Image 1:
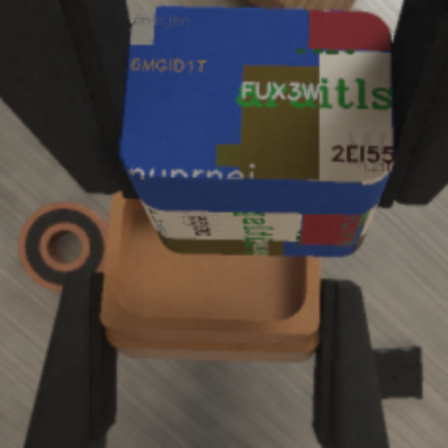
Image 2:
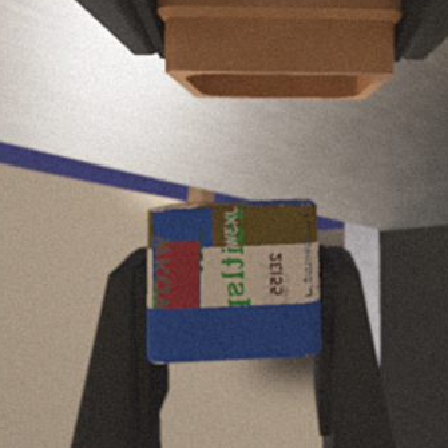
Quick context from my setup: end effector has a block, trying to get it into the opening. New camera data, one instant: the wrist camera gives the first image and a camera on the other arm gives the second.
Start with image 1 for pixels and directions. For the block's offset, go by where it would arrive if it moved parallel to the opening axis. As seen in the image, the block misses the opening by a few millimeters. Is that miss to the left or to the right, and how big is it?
To the right, 9.6 mm

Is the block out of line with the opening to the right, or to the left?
right

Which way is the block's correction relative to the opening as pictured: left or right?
Left

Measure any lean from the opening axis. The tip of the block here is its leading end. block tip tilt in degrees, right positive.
2

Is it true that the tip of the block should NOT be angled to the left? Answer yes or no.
no

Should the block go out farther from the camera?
No

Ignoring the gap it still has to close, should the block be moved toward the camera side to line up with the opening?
Yes

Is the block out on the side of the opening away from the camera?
Yes
